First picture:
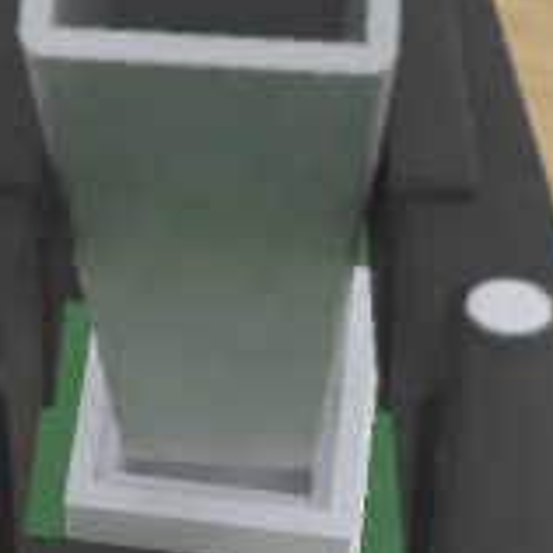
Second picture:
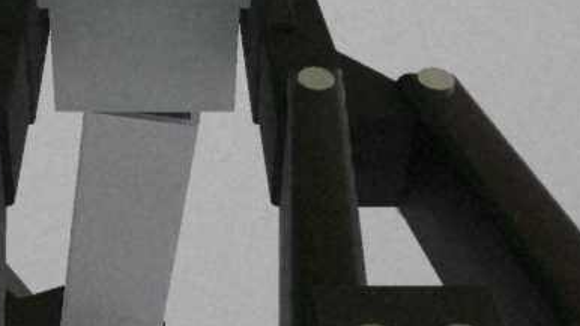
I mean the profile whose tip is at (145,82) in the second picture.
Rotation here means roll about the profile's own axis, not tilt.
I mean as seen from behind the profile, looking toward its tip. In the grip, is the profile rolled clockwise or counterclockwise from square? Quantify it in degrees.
3° clockwise
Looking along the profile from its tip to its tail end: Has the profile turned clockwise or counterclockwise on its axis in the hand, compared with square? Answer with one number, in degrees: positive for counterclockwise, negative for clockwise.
3
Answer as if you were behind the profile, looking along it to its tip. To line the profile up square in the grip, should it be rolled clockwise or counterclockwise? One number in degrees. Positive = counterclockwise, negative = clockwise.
3
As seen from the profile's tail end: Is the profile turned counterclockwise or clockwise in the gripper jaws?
clockwise
